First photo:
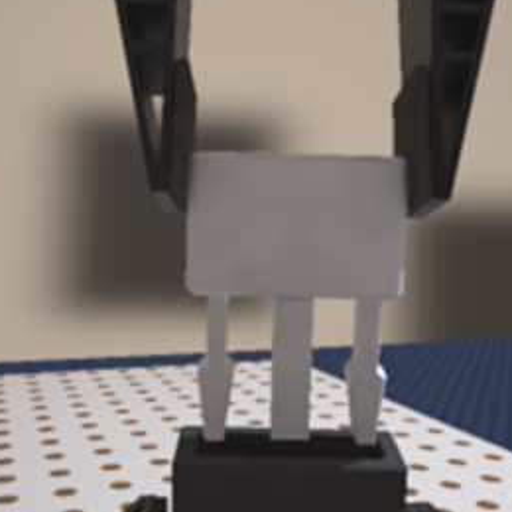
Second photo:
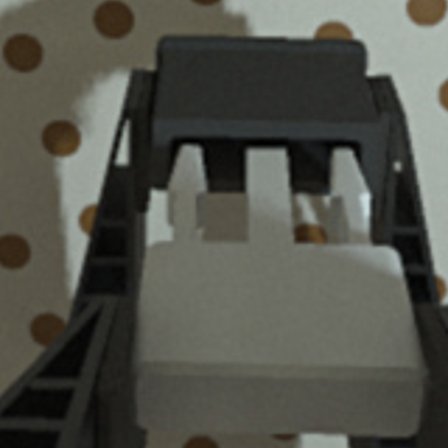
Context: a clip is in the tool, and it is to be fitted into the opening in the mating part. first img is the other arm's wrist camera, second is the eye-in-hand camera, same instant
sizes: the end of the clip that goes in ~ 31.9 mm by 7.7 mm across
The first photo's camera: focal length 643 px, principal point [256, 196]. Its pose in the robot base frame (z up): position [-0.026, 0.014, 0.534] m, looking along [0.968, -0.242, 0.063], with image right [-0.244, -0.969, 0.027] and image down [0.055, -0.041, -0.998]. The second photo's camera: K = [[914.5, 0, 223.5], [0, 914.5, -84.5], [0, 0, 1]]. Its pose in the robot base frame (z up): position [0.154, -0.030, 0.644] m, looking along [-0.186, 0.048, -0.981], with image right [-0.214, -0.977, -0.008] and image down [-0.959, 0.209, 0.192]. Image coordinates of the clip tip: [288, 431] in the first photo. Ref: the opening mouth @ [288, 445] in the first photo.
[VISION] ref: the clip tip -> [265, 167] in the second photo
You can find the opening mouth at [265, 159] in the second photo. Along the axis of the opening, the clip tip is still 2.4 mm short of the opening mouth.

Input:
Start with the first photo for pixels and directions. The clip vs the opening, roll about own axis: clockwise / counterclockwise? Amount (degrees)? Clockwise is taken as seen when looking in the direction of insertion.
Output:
0.0°
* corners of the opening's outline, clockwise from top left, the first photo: [195, 431], [377, 436], [388, 459], [190, 455]
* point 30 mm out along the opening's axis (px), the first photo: [293, 274]
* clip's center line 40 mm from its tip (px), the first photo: [296, 202]
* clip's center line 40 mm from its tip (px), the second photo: [275, 352]
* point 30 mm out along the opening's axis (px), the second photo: [271, 283]
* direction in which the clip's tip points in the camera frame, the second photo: [0.01, -0.33, 0.94]
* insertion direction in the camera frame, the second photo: [0.01, -0.33, 0.94]
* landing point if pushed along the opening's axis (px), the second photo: [265, 159]
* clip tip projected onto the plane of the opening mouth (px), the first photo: [288, 445]
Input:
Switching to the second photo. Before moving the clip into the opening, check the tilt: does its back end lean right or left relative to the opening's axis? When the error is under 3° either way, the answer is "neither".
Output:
neither
